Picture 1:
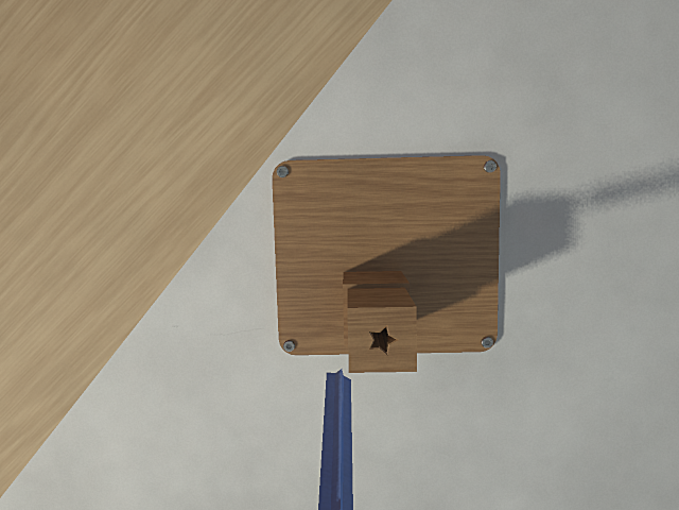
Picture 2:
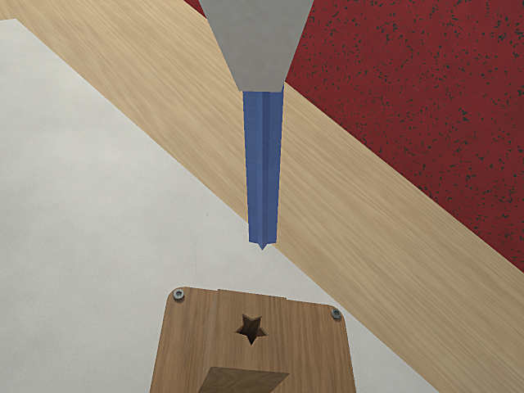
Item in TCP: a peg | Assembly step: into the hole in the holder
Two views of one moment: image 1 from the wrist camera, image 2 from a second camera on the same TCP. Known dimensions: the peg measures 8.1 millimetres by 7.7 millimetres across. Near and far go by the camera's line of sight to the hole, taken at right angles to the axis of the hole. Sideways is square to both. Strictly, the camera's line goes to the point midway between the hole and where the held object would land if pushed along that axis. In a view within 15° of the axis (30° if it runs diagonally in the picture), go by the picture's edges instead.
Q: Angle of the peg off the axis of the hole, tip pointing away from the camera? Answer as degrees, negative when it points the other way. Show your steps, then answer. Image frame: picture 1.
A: Tip at (337, 379)
30 mm back along its center line: (335, 452)
If it were straight, that would be at (334, 425)
The difference has a component of 28.9 px away from the camera
At about 3.73 px/mm, that's 28.9 / 3.73 = 7.7 mm
Its rear end leans asin(7.7 / 30) = 15° that way, so its tip points towards the camera
Answer: -15
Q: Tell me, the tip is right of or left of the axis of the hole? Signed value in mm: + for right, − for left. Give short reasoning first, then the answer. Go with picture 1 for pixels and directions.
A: Tip at (337, 379), hole at (382, 340)
Gap along the axis ≈ 27.3 mm
Pushed straight in, it lands at (338, 350)
Its miss has a component of 44.2 px left
Scale that way ≈ 2.71 px/mm
Offset = 44.2 / 2.71 = 16.3 mm
Answer: -16.3
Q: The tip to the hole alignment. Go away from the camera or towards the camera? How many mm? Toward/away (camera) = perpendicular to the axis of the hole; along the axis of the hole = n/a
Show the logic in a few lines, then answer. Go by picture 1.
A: Picture 1: tip at (337, 379), hole at (382, 340)
Picture 2: tip at (262, 238), hole at (252, 328)
Let g be the gap along the axis, d the offset away from picture 1's camera, and s the offset to the right in picture 1
s ≈ -16.3 mm
In picture 1 it looks 8.6 mm out along the axis: 0.31 g + 0.94 d + 0.14 s = 8.6
In picture 2 it looks 23.1 mm out along the axis: 0.44 g - 0.48 d - 0.75 s = 23.1
Solving: g = 27.5 mm, d = 2.5 mm
Answer: 2.5 mm towards
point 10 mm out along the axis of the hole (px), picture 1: (384, 348)
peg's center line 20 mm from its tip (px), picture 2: (263, 193)
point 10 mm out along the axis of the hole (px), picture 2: (260, 315)
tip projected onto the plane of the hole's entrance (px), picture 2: (242, 283)
